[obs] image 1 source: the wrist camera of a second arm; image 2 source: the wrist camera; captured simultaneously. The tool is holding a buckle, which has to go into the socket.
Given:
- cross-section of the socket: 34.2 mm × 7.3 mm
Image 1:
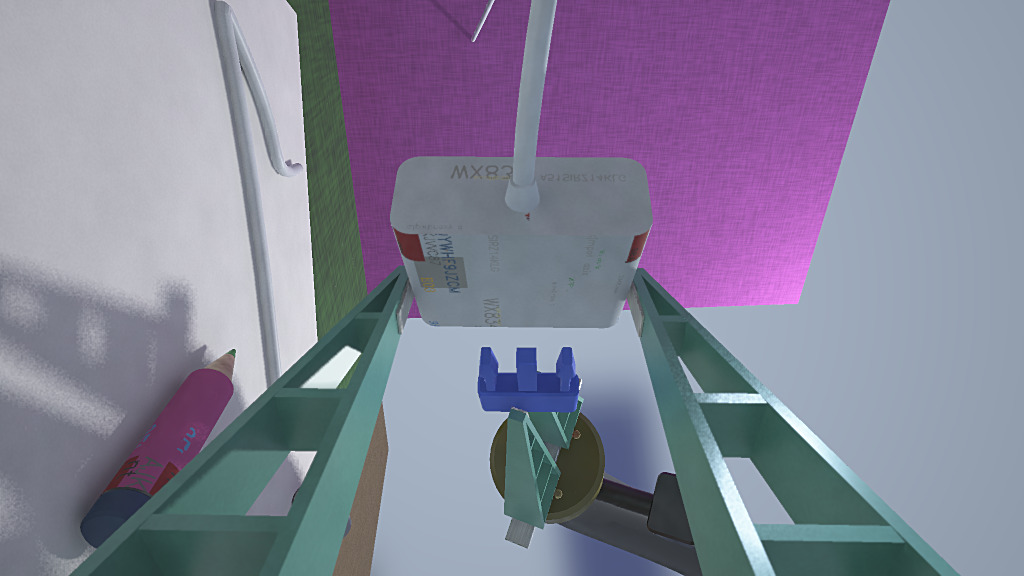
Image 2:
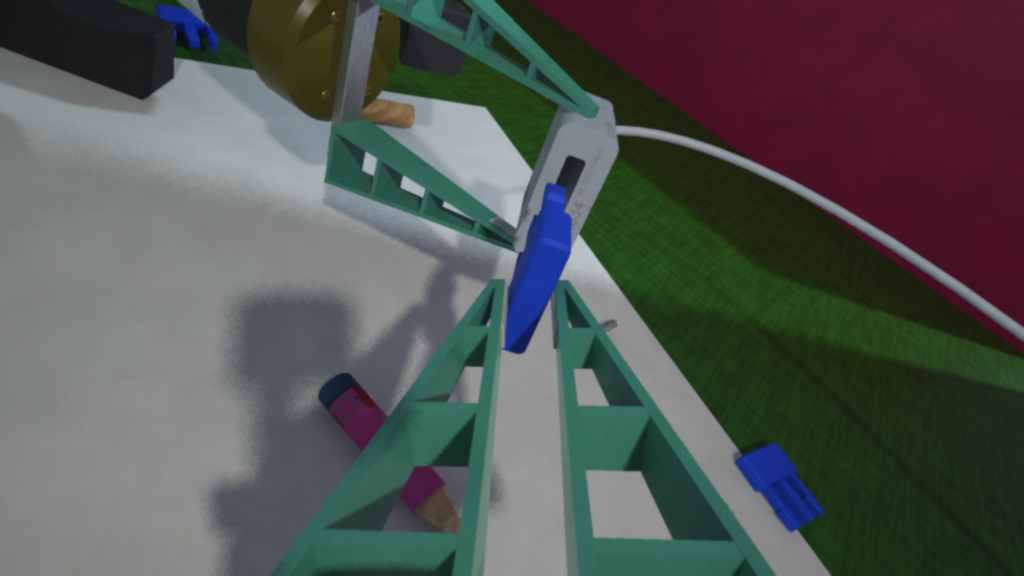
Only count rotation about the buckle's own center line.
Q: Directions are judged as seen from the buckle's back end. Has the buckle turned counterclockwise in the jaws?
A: no
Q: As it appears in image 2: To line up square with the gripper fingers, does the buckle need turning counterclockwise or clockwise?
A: counterclockwise
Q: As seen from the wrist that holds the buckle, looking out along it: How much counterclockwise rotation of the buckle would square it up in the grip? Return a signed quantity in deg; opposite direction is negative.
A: 19
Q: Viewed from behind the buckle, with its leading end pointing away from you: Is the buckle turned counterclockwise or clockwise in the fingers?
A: clockwise
